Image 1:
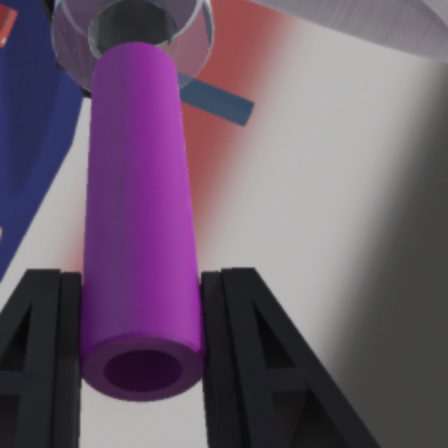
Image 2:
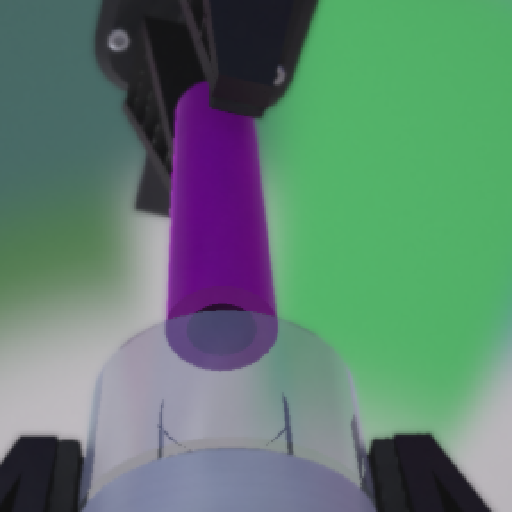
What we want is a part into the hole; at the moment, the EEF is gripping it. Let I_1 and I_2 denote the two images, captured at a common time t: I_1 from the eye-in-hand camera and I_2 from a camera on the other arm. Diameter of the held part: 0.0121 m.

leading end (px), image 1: (134, 78)
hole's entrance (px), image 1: (132, 36)
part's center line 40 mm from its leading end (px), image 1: (141, 300)
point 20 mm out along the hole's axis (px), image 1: (135, 114)
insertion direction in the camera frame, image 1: [-0.02, -0.57, 0.82]
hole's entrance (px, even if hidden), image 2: (224, 408)
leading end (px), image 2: (221, 330)
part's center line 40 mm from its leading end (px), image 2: (216, 143)
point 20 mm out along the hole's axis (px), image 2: (220, 279)
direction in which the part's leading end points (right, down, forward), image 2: [0.00, 0.57, -0.82]
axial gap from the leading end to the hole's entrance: 11.4 mm
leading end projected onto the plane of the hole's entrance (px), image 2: (224, 408)
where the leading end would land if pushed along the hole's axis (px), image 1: (133, 36)
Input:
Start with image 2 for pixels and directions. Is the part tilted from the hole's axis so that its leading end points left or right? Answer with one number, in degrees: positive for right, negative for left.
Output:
0
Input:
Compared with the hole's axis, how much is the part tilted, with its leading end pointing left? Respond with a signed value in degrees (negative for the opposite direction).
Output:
0
